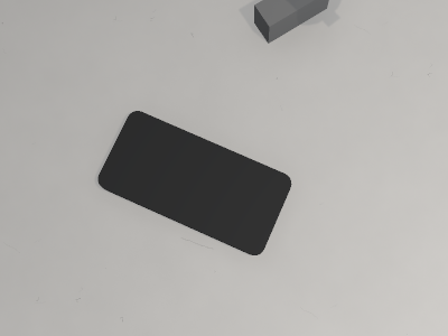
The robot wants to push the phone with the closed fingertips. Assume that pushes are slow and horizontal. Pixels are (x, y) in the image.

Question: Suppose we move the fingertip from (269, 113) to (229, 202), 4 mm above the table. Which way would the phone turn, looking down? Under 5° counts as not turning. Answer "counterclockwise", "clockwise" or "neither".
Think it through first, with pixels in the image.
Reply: In the image, it goes mostly down.
The center of mass is at (194, 181).
The push's line passes right of the center of mass.
Pushing down, right of the center of mass, turns it clockwise.
Answer: clockwise
